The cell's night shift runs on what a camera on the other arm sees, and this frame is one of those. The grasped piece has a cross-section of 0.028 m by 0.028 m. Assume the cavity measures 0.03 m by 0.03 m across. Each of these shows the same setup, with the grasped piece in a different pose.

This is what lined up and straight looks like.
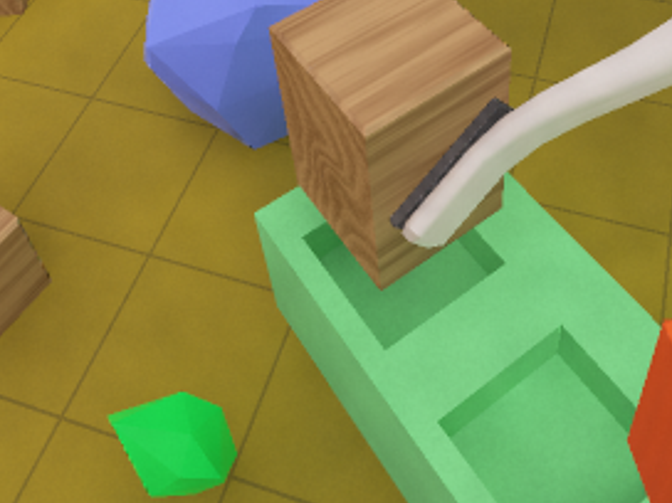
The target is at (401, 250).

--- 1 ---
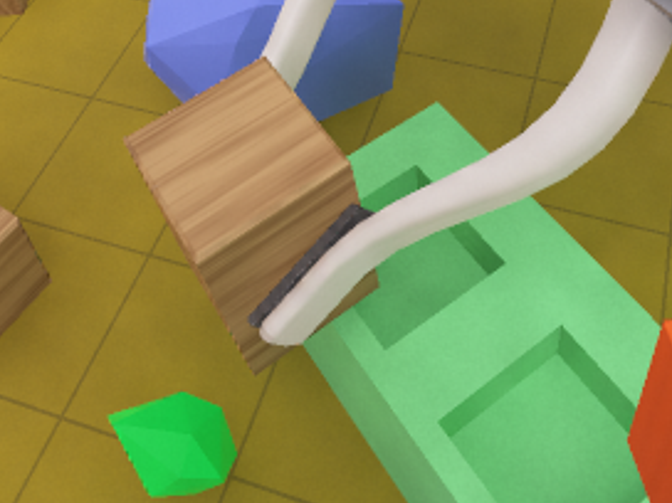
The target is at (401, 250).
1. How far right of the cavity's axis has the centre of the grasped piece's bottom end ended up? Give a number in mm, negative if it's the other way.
-24.5
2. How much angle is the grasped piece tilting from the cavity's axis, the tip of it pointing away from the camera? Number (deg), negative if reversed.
3
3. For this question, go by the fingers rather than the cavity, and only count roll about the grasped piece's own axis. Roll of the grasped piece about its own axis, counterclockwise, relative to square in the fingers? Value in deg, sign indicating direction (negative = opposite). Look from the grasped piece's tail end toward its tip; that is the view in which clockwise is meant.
0
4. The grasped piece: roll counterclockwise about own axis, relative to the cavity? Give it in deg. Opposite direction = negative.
-1
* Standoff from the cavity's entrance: 4.0 mm

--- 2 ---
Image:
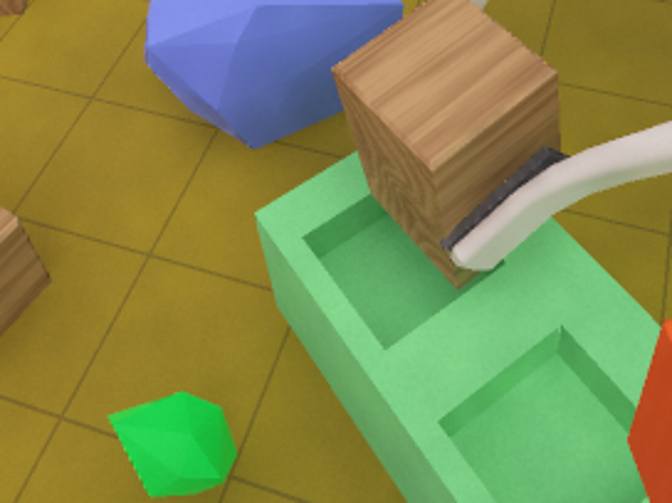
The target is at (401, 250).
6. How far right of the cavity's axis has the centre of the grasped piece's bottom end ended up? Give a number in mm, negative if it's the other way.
13.3
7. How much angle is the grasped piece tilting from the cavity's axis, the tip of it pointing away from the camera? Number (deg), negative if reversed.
4
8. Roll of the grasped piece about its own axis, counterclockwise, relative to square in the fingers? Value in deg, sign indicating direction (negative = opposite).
15
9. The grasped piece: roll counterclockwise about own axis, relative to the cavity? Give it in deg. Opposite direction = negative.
2
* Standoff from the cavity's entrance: 5.3 mm

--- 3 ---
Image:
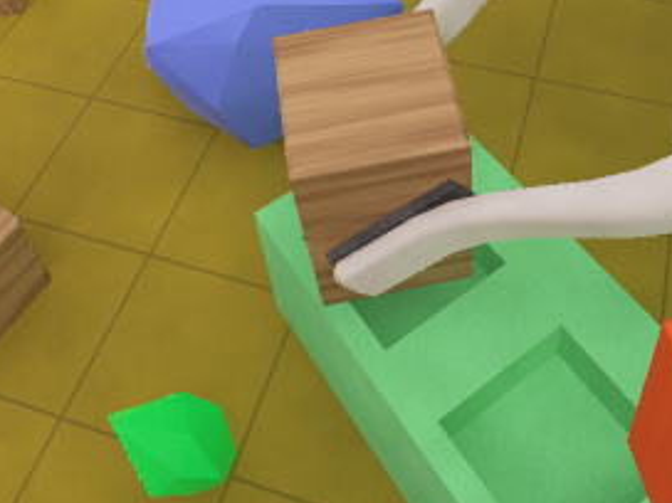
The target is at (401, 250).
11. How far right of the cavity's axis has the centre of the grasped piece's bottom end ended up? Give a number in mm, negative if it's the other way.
-2.8
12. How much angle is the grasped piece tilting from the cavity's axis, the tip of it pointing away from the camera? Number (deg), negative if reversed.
4
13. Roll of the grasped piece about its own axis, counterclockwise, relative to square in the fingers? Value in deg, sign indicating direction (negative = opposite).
0
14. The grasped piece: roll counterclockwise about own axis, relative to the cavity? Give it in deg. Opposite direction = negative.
-26
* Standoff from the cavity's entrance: 12.6 mm

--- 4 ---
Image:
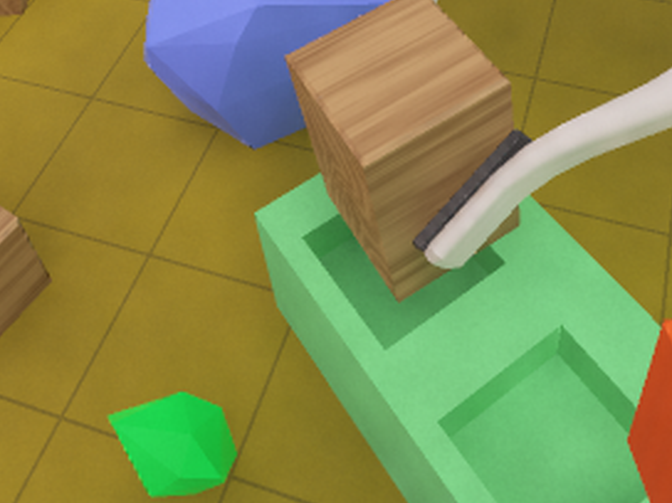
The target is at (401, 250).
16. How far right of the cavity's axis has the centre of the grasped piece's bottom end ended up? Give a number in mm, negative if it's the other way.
4.5
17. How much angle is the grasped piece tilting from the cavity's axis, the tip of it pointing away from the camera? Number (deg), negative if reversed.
1
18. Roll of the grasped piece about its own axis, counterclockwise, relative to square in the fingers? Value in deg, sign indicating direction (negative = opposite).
-5
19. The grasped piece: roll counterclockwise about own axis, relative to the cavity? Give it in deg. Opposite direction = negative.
-5
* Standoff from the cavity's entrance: 9.1 mm

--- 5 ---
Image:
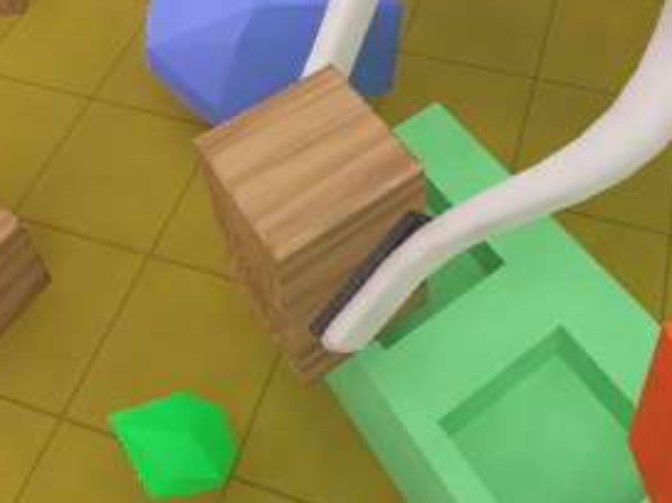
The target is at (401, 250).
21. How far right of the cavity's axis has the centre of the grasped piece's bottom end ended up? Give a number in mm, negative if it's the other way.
-15.6
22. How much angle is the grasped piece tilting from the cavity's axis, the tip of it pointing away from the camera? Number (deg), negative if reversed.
0
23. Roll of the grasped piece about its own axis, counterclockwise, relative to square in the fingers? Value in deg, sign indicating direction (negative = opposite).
0
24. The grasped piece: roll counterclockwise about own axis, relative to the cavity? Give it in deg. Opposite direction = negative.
0
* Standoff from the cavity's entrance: 1.6 mm

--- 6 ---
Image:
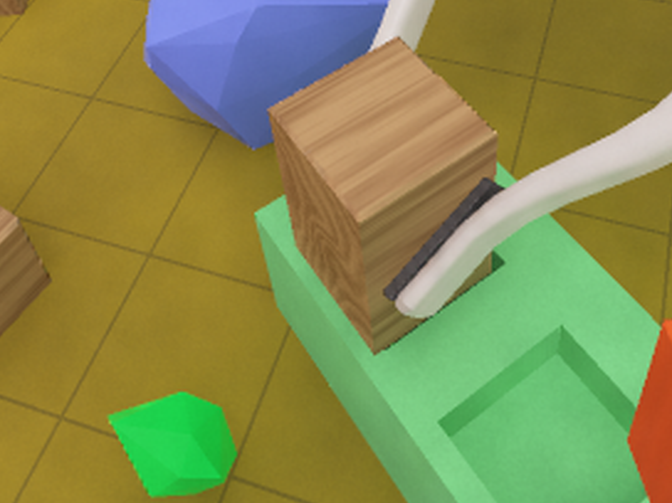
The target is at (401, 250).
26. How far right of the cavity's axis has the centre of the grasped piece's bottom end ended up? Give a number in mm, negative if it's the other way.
-2.2
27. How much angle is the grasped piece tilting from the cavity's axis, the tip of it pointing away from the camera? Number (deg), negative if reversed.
0
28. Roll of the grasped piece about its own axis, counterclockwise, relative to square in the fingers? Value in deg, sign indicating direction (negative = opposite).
0
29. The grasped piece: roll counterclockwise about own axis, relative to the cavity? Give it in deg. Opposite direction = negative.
0
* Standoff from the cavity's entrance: 2.2 mm

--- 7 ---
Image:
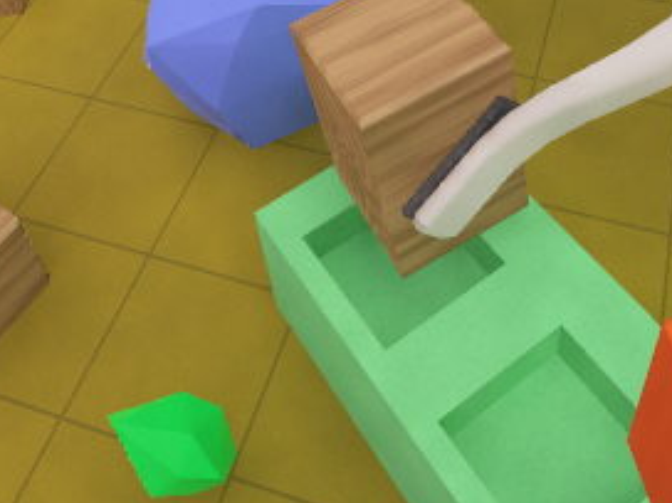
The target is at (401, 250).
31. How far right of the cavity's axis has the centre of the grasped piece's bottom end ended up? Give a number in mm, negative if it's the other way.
6.3
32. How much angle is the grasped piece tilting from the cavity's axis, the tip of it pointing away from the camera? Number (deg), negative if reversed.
-1
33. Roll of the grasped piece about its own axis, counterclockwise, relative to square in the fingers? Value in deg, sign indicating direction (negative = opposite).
0
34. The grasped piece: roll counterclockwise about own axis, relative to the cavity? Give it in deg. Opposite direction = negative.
-7
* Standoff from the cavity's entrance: 13.1 mm
